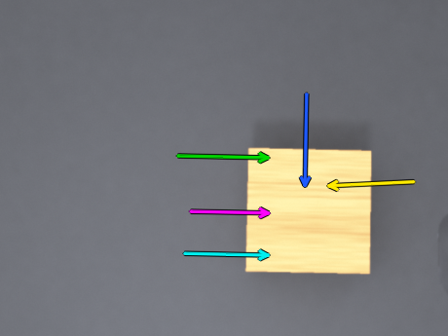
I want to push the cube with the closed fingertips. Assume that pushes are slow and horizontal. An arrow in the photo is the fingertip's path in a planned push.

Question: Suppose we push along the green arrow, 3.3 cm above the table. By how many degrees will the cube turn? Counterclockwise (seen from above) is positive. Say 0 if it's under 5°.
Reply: -21

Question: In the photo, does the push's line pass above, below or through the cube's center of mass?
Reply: Above it

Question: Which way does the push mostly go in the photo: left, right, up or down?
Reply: right
